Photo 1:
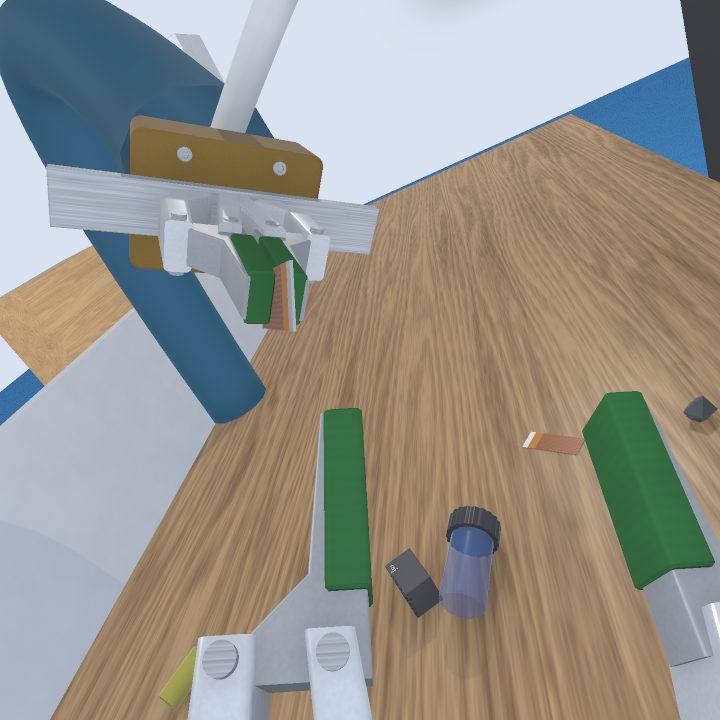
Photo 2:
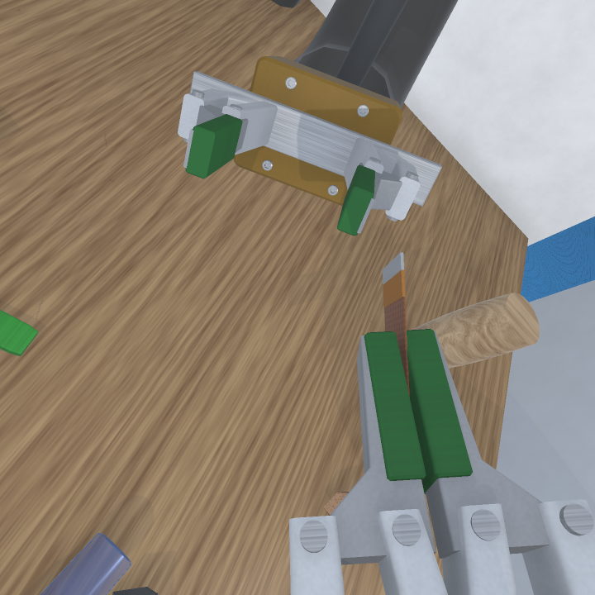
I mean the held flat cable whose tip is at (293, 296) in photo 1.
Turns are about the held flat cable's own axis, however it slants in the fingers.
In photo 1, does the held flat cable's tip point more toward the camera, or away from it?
toward
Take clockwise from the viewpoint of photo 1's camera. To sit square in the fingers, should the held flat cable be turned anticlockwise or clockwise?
clockwise
